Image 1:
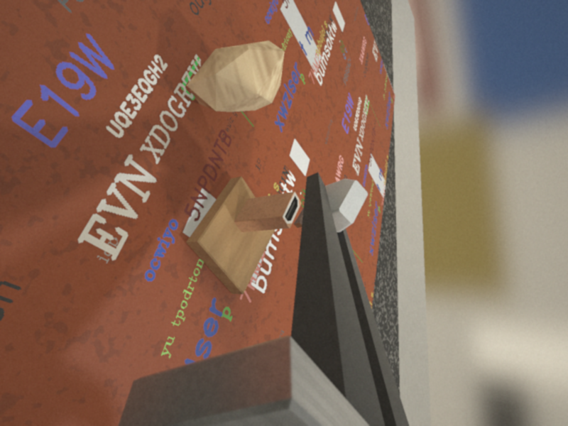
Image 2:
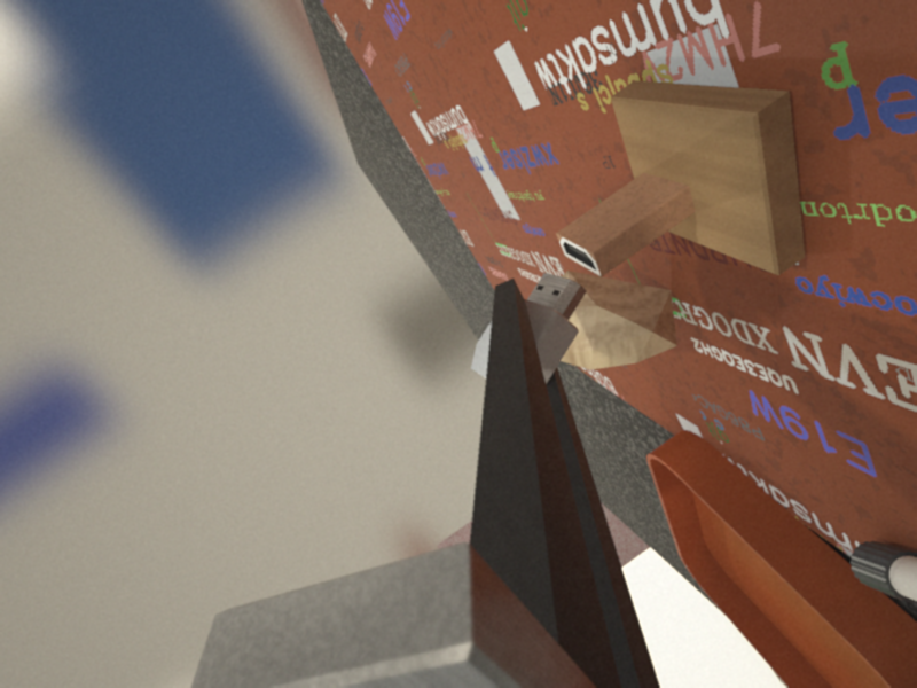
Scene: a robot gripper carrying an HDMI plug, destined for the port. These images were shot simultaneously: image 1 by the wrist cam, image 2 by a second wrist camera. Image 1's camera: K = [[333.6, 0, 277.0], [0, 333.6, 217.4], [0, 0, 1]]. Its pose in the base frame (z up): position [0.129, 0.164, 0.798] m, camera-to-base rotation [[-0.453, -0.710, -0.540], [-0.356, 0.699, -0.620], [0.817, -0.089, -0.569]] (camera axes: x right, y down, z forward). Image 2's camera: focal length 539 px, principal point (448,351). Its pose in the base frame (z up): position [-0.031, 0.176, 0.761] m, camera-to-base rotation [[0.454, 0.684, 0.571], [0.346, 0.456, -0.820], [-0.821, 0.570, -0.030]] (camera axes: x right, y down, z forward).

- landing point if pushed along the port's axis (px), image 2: (589,261)
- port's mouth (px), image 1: (292,209)
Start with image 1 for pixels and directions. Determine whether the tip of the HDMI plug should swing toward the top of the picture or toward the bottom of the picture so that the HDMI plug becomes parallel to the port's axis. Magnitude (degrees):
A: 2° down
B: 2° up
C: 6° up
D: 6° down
C
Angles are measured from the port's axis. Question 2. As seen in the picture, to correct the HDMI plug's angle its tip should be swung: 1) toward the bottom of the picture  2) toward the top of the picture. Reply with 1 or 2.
2
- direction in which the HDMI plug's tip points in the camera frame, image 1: [-0.53, 0.16, 0.83]
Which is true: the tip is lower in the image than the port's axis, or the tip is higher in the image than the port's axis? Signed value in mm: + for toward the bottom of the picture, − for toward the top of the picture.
3
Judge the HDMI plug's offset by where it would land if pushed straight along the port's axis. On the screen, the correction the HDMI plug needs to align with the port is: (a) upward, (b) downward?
(a) upward
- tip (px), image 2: (562,280)
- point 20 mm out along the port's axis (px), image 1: (331,204)
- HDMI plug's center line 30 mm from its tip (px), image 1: (353,201)
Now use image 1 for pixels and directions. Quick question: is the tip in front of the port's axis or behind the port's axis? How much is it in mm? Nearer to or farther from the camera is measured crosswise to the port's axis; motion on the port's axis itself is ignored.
in front, 4 mm
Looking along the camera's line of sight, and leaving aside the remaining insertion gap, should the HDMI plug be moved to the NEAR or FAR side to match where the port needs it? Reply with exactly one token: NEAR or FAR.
FAR
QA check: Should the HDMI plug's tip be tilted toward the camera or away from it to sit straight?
The tip should be tilted 22° toward the camera.
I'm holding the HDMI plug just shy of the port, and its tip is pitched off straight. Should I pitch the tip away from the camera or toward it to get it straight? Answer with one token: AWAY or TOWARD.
TOWARD
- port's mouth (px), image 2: (578,254)
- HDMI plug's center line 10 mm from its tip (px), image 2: (541,314)
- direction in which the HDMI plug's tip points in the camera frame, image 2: [0.54, -0.84, 0.02]
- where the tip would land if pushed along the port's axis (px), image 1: (288,217)
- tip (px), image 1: (303,215)
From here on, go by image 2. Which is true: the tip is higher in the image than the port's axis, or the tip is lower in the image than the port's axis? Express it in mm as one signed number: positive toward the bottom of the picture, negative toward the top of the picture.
3
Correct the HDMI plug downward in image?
No
